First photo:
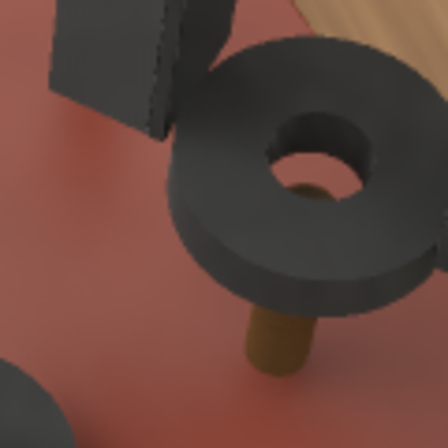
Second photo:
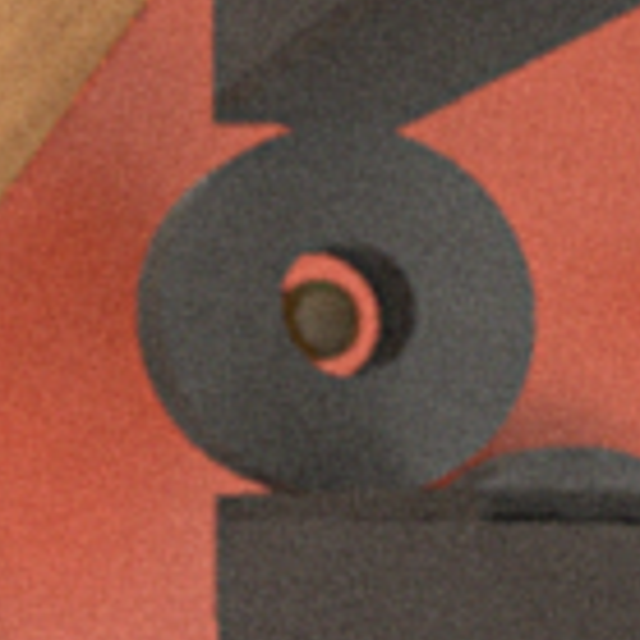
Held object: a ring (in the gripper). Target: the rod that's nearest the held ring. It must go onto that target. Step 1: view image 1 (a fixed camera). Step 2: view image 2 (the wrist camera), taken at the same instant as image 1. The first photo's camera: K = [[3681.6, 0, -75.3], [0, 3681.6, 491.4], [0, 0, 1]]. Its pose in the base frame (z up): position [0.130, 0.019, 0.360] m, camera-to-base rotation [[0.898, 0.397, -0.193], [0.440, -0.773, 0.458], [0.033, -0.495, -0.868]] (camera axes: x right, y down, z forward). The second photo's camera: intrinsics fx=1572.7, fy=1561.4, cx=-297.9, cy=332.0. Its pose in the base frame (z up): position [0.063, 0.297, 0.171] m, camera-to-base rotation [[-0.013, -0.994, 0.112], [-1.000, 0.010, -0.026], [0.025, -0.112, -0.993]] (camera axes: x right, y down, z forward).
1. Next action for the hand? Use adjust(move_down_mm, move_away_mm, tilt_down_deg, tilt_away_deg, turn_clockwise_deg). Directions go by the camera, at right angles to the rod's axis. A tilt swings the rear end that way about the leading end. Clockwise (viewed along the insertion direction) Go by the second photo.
adjust(0.3, 1.2, 0, 0, 0)
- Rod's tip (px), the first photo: [307, 205]
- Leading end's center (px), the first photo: [312, 196]
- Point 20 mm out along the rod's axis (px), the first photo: [331, 95]
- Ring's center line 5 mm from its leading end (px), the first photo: [318, 169]
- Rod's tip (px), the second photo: [326, 318]
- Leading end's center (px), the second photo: [312, 318]
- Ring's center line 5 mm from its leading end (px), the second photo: [336, 311]
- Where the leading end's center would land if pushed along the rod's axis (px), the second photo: [311, 318]
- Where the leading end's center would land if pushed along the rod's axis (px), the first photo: [312, 196]
